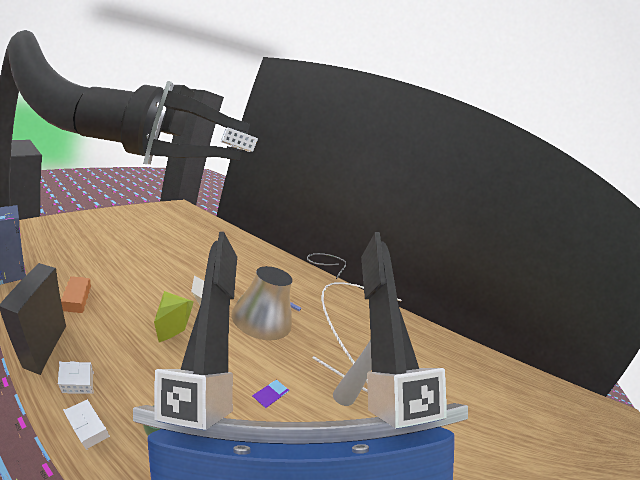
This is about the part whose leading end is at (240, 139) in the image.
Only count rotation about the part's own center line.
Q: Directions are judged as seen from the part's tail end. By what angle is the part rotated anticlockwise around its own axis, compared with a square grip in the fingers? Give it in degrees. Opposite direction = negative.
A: 4
